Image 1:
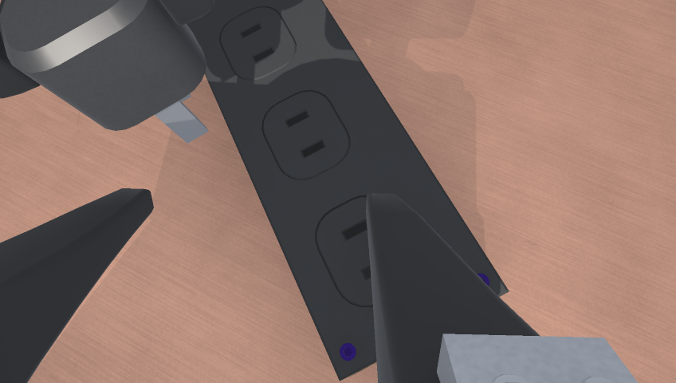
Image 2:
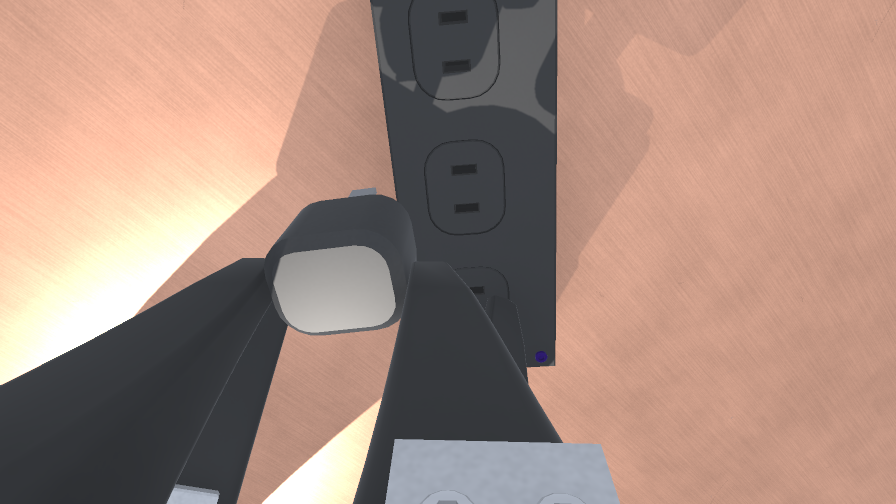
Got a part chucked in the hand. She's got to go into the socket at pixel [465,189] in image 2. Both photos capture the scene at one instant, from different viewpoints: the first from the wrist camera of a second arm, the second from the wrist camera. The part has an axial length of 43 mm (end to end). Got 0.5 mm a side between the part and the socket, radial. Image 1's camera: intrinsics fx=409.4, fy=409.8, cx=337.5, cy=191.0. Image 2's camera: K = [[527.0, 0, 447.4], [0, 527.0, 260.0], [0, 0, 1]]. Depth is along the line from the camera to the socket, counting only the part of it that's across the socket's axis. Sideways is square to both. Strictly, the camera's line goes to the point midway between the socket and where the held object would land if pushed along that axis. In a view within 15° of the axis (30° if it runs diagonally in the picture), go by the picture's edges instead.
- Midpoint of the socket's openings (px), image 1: x=304, y=133
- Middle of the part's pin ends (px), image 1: x=189, y=118
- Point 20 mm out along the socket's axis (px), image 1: x=288, y=100
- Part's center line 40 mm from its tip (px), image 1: x=75, y=6
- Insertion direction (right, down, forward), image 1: [0.16, 0.33, 0.93]
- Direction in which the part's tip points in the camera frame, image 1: [0.16, 0.33, 0.93]
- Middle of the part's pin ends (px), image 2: x=369, y=213
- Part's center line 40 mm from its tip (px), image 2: x=337, y=283
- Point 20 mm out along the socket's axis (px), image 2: x=466, y=211
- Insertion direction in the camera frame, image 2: [0.02, -0.43, 0.90]
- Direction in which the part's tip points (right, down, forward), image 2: [0.03, -0.43, 0.90]
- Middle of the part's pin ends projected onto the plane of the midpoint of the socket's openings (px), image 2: x=383, y=182
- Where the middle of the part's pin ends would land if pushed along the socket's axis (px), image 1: x=230, y=159

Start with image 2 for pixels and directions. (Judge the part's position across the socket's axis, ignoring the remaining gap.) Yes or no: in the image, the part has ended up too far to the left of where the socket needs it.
Yes

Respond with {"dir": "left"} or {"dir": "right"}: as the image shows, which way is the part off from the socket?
{"dir": "left"}

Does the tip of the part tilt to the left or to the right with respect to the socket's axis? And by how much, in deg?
0°

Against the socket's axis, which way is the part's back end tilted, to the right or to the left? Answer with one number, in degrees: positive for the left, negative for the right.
0

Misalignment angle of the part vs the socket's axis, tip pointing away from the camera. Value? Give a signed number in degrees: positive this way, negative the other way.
0

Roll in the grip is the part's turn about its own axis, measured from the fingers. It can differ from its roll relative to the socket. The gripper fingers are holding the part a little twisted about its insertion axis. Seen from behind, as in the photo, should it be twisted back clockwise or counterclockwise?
Clockwise

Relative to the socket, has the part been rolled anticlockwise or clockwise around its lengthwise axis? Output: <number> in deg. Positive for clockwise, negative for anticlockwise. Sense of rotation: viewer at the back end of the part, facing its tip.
-3

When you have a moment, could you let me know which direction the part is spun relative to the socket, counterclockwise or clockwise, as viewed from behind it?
Counterclockwise
